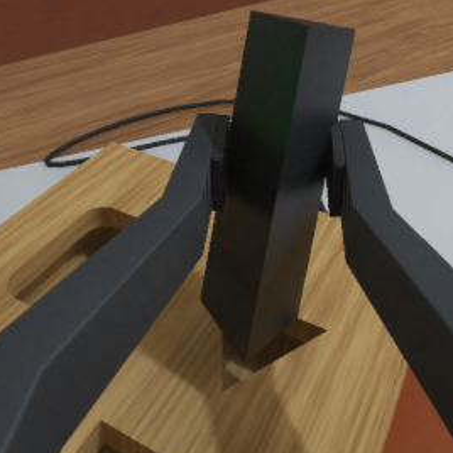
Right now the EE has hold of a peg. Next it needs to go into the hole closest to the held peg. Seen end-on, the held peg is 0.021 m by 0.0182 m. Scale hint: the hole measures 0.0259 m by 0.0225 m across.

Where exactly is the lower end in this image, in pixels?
(247, 325)
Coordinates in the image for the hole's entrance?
(257, 332)
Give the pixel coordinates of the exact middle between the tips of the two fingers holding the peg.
(278, 142)
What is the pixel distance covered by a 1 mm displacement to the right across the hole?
4.7
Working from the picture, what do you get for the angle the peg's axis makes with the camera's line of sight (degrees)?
58 degrees
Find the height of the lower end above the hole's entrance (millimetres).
6.1 mm
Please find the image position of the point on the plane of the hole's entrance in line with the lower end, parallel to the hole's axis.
(247, 346)
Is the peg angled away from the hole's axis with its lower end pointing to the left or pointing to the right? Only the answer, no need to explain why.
Left
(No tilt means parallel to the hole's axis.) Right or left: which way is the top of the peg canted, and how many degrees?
Right, 9 degrees
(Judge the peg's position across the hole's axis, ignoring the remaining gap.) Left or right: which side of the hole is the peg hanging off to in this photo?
left
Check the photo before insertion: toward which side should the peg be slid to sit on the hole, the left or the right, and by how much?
The right, 2.1 mm
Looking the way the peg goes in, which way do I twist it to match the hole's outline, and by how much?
Clockwise, 24°
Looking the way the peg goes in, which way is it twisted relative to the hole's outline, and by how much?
Counterclockwise, 24°
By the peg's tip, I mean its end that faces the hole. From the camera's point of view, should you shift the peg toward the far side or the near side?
The far side
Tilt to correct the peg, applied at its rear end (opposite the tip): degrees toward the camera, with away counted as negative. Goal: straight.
18°
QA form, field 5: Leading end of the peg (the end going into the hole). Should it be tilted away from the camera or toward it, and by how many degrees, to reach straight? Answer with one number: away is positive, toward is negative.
18°
